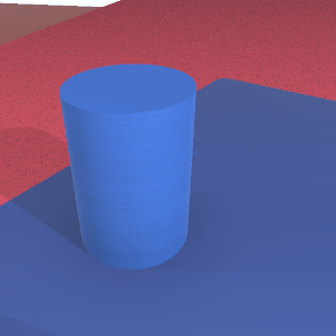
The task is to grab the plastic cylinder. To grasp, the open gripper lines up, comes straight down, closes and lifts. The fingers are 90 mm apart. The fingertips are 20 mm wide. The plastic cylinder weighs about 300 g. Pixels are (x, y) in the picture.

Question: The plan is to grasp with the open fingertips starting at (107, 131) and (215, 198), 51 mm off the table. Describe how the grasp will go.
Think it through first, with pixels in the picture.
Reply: Way in: clear.
The fingers overlap it by 43 mm from their tips.
Width at the pads: 66 mm
Once gripped, the pads press on it head-on.
Weight: about 300 g
Center of mass: (131, 165), 9 mm horizontally from the middle of where it's gripped
The pads can hold that.
Answer: It's held firmly, and lifts cleanly.
